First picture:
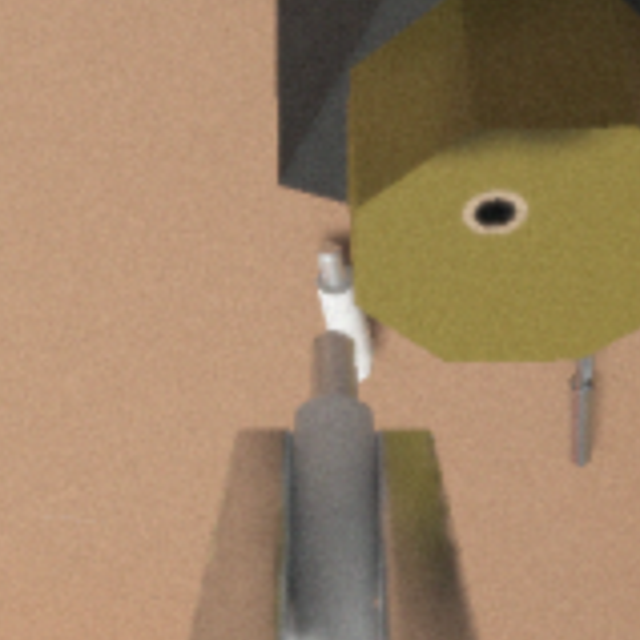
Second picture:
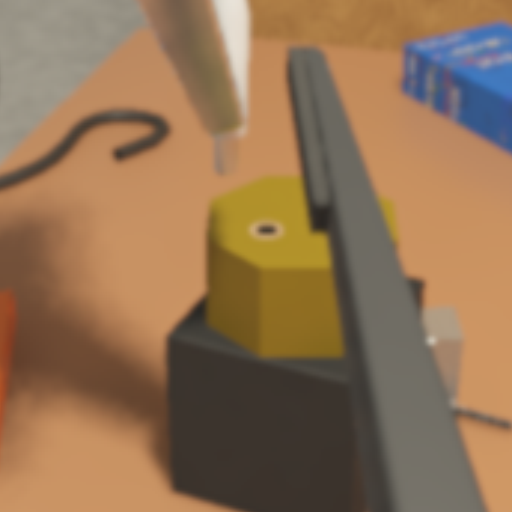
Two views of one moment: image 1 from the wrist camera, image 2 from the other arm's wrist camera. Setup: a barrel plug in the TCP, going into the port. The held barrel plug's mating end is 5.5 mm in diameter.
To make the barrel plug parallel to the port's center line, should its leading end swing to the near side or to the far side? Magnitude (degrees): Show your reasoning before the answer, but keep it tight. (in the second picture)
Leading end at (225, 172)
30 mm back along its center line: (227, 55)
If it were straight, that would be at (224, 54)
The difference has a component of 1.4 px to the near side
At about 1.61 px/mm, that's 1.4 / 1.61 = 0.9 mm
Its back end leans asin(0.9 / 30) = 2° that way, so its leading end points to the far side
Answer: 2° to the near side

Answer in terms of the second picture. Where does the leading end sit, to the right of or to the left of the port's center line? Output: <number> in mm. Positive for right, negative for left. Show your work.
Leading end at (225, 172), port at (266, 230)
Gap along the axis ≈ 28.4 mm
Pushed straight in, it lands at (226, 275)
Its miss has a component of 39.7 px left
Scale that way ≈ 3.93 px/mm
Offset = 39.7 / 3.93 = 10.1 mm
Answer: -10.1

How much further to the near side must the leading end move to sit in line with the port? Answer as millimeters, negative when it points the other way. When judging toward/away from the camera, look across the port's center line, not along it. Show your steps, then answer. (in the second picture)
The second picture: leading end at (225, 172), port at (266, 230)
The first picture: leading end at (334, 339), port at (495, 212)
Let g be the gap along the axis, d the offset away from the second picture's camera, and s the offset to the right in the second picture
s ≈ -10.1 mm
In the second picture it looks 13.6 mm out along the axis: 0.87 g + 0.49 d + 0.01 s = 13.6
In the first picture it looks -20.8 mm across the axis (right is positive): 0.99 d - 0.14 s = -20.8
Solving: g = 28.4 mm, d = -22.4 mm
Answer: -22.4

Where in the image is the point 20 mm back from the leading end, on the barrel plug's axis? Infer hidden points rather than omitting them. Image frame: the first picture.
(334, 484)

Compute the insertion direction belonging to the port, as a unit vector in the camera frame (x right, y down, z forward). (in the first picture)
[-0.03, -0.82, 0.57]

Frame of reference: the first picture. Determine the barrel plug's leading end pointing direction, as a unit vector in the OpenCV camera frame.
[0.00, -0.84, 0.55]

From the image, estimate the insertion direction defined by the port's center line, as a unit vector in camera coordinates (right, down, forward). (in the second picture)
[0.02, 0.92, 0.40]

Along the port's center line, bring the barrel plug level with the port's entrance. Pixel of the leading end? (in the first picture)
(328, 167)

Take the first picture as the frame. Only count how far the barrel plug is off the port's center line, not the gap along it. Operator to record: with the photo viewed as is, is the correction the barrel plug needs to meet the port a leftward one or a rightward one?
Rightward
